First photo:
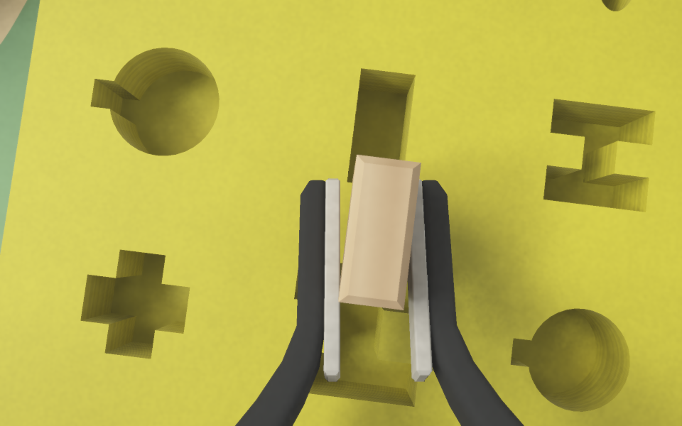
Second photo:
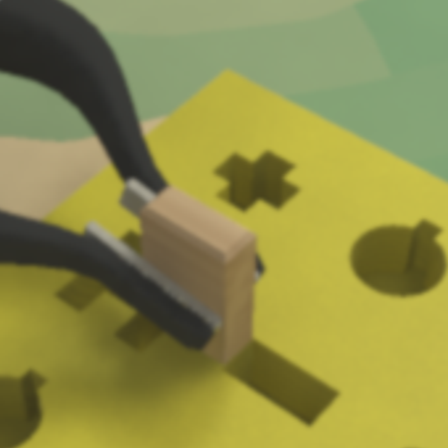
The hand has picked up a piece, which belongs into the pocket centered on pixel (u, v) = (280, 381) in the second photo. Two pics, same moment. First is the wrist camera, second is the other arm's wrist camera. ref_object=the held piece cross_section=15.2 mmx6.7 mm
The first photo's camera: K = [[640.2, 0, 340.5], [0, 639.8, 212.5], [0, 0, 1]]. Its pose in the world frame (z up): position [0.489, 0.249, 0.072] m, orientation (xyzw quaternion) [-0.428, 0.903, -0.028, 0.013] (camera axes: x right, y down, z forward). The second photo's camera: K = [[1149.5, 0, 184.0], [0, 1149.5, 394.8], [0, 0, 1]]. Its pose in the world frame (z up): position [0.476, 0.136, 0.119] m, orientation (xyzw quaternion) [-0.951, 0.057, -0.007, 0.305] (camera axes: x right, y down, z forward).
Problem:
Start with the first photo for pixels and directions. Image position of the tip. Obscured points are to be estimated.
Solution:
(369, 237)

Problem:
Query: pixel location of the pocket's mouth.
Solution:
(381, 128)

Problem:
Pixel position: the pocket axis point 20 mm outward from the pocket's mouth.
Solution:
(393, 92)

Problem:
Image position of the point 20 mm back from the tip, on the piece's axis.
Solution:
(378, 232)

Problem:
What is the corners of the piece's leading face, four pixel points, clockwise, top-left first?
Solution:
(358, 186), (393, 191), (381, 288), (346, 283)

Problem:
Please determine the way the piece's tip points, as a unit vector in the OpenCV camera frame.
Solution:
[0.00, 0.06, 1.00]

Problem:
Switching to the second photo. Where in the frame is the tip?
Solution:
(199, 330)

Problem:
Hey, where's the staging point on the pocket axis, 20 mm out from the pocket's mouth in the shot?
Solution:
(288, 291)

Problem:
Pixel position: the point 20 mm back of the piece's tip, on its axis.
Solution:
(197, 238)

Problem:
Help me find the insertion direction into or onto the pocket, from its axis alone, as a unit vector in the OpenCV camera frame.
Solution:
[0.02, 0.58, 0.81]

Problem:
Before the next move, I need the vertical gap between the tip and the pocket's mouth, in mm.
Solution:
0.2 mm

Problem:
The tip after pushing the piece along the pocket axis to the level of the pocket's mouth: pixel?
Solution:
(199, 330)

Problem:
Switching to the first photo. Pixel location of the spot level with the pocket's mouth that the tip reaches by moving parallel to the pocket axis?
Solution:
(369, 237)

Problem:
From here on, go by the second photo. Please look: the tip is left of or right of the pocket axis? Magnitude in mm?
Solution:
left, 12.4 mm

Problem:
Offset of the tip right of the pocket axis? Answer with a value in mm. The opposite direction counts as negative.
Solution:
-12.4

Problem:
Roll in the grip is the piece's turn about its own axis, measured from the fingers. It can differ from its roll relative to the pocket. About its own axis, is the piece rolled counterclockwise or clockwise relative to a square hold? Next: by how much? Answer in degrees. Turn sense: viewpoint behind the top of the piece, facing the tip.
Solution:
clockwise, 7.1°

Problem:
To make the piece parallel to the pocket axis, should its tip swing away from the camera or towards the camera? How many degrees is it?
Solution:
0.0°

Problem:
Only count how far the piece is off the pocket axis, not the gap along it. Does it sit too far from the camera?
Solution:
Yes.

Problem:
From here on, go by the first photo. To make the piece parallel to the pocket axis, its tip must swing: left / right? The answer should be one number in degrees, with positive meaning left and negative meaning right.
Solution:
0.0
